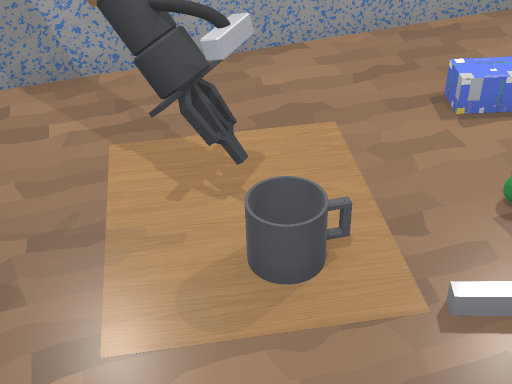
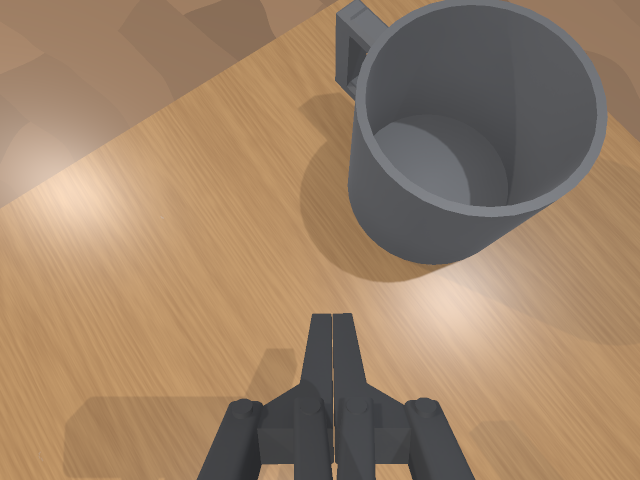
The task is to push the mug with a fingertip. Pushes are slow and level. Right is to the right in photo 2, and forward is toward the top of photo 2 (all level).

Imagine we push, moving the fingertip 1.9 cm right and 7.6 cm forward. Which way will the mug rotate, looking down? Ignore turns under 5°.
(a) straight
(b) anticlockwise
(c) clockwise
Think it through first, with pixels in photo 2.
The push goes from [332, 327] to [382, 113].
In photo 2, it goes mostly up.
The center of mass is at [436, 149]. Projected to the push's height, it's at [464, 96].
The push's line passes left of the center of mass.
Pushing up, left of the center of mass, turns it clockwise.
Answer: c

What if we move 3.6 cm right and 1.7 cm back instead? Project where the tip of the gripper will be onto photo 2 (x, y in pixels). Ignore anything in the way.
[451, 385]

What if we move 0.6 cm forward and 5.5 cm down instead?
[332, 319]
